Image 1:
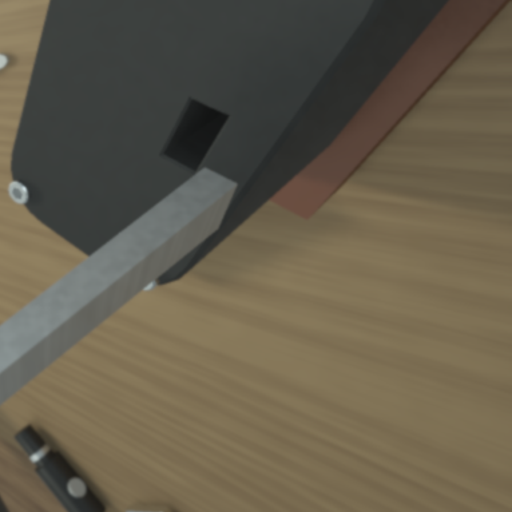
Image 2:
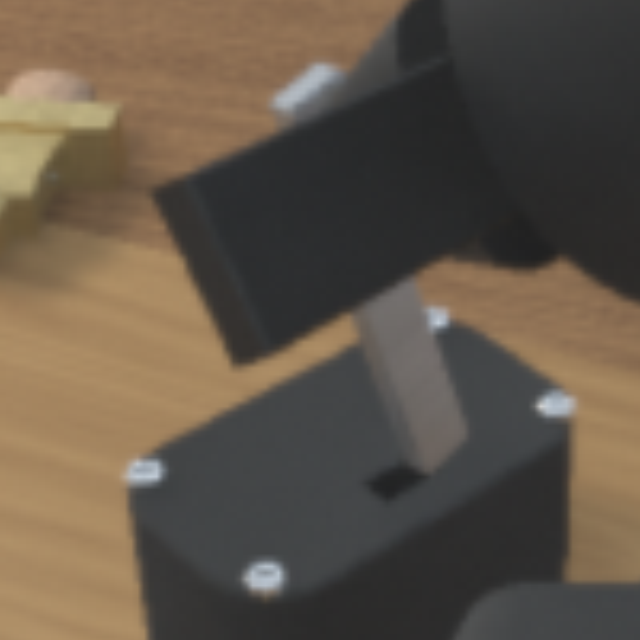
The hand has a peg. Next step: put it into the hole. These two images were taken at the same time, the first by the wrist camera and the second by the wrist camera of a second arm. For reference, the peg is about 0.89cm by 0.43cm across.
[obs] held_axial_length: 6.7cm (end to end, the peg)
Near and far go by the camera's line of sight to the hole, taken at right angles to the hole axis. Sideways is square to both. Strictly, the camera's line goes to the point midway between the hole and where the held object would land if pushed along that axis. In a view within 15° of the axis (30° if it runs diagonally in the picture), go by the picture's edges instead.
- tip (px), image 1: (213, 197)
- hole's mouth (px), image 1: (192, 137)
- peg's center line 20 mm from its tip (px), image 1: (104, 284)
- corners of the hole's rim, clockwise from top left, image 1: (190, 99), (228, 116), (194, 172), (161, 155)
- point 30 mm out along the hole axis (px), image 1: (66, 224)
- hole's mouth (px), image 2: (400, 476)
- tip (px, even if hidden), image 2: (438, 451)
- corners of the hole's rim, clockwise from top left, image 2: (363, 482), (414, 452), (438, 470), (386, 500)
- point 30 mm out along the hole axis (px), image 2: (395, 316)
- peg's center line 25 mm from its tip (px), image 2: (394, 329)
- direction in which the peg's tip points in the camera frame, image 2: [0.22, 0.70, 0.68]
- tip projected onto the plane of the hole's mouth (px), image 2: (439, 505)
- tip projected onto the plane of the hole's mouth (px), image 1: (252, 165)

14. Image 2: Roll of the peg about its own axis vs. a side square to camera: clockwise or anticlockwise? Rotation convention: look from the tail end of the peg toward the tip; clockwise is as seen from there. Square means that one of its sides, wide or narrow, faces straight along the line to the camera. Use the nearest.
anticlockwise

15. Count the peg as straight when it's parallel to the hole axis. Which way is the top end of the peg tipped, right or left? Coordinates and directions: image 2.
It's tipped left.

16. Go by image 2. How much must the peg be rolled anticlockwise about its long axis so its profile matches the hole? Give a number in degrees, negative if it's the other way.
-5

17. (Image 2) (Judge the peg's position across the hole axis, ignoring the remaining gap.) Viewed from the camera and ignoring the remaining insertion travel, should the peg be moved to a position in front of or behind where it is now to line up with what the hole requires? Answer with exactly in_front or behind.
behind

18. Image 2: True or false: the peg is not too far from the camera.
True

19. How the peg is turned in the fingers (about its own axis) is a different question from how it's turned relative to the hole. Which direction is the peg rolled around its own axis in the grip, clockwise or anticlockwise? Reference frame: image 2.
clockwise

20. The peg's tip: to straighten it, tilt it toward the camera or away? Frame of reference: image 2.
Toward, by 6°.

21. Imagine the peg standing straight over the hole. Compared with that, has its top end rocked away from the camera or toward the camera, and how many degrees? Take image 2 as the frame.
Toward the camera, 6 degrees.
